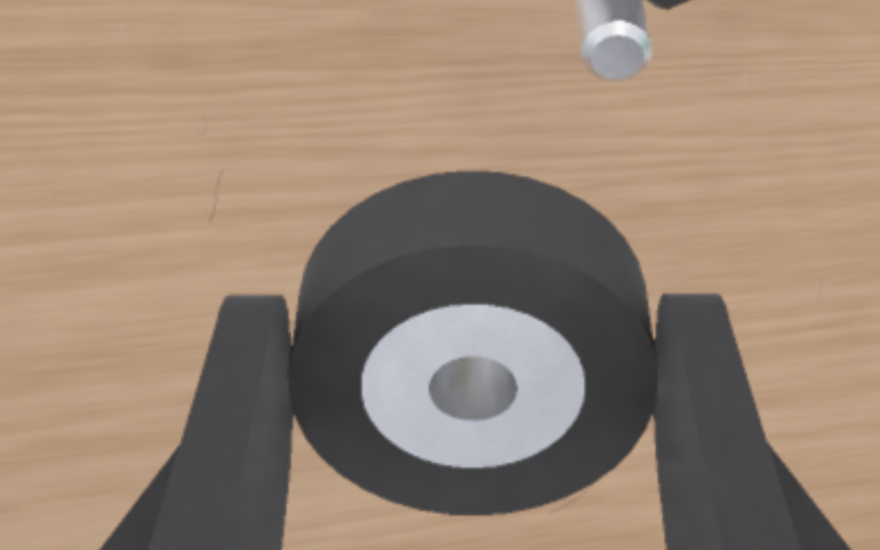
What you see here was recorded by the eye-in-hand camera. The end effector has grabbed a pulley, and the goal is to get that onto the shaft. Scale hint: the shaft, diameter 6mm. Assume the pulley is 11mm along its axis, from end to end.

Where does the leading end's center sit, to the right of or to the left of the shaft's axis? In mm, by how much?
14.2 mm left
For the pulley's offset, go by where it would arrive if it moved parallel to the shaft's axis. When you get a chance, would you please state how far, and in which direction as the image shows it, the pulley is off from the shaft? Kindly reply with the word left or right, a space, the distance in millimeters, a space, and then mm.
left 14.2 mm
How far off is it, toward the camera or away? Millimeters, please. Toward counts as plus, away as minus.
-26.1 mm
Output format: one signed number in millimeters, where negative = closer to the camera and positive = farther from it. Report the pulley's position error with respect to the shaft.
26.1
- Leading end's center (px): [472, 304]
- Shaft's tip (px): [617, 57]
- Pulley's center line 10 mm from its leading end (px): [473, 381]
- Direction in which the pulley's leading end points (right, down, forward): [0.00, -0.52, 0.85]
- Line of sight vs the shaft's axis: 33°
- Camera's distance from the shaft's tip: 13.0 cm
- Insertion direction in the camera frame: [0.00, -0.52, 0.86]
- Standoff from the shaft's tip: 0.2 mm
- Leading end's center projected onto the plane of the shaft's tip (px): [472, 302]
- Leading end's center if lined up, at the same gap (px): [617, 58]
